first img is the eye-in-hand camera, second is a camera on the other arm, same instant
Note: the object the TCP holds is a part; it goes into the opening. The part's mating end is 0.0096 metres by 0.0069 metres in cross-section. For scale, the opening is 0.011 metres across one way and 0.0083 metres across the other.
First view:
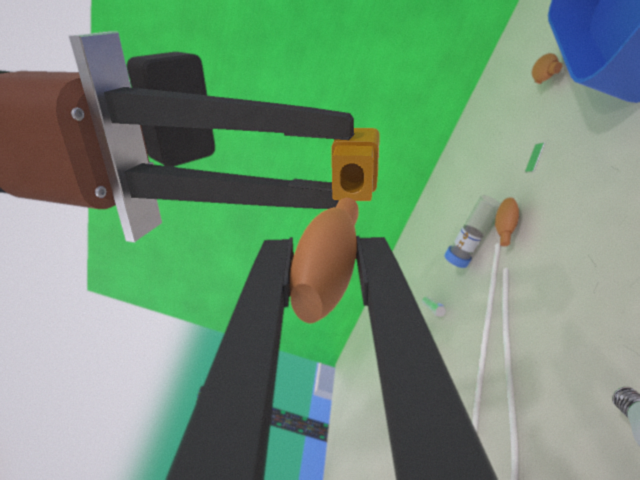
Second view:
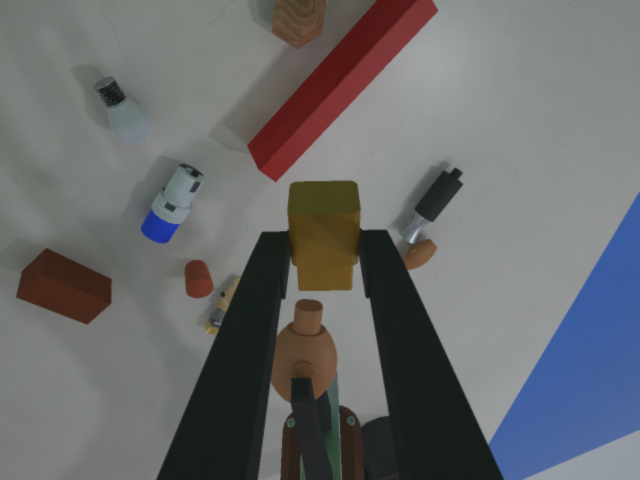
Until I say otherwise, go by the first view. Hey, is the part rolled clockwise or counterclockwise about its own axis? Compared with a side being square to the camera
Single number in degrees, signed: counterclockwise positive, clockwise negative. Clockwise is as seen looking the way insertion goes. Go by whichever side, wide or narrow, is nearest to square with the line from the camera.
21

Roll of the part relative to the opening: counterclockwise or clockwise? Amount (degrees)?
0 deg

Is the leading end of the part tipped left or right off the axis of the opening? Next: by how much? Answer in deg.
7 deg right

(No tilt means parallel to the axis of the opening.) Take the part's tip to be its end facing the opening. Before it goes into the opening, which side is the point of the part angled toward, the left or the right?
It's angled toward the right.

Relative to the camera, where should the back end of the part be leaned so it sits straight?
Toward the camera

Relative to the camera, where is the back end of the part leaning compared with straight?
Away from the camera

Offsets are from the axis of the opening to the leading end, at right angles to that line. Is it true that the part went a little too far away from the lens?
Yes

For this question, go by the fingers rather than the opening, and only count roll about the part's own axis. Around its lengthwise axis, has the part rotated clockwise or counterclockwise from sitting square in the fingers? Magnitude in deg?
2 deg counterclockwise
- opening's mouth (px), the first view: [352, 178]
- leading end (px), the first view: [348, 209]
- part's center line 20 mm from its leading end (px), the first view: [332, 245]
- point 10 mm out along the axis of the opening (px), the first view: [349, 189]
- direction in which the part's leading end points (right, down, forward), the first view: [0.28, -0.58, 0.76]
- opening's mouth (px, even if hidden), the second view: [325, 275]
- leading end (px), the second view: [309, 305]
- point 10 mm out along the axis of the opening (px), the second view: [325, 297]
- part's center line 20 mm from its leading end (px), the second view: [304, 348]
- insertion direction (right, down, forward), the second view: [-0.02, -0.79, -0.62]
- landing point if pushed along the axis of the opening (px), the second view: [307, 275]
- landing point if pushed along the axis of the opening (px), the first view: [351, 193]
